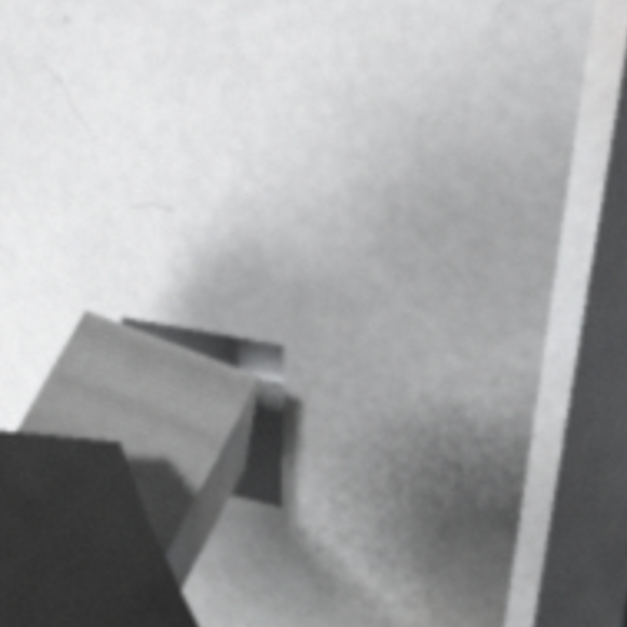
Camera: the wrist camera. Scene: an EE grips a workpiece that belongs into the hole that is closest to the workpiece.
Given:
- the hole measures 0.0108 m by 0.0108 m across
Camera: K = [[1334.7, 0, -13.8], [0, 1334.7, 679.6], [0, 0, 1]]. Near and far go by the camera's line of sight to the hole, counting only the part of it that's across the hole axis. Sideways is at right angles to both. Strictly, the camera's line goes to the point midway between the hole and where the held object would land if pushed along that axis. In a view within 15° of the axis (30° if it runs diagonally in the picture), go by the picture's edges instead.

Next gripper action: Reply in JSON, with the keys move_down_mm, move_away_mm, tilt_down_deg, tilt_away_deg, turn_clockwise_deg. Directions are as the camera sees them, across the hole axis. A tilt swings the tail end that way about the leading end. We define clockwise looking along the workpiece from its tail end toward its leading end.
{"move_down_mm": 2.2, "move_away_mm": 2.8, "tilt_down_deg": -18, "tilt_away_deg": -19, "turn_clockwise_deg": -18}

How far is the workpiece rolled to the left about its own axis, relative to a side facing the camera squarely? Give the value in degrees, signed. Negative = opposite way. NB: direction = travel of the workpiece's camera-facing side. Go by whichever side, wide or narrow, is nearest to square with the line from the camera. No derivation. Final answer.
13.3
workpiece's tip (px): (168, 393)
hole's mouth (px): (202, 412)
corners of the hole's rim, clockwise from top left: (120, 316), (284, 345), (282, 508), (131, 470)
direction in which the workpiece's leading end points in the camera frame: [0.47, -0.85, 0.25]
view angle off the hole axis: 40.6 degrees
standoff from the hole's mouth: 4.3 mm
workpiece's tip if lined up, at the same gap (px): (166, 446)
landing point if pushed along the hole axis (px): (205, 360)
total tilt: 26.0 degrees
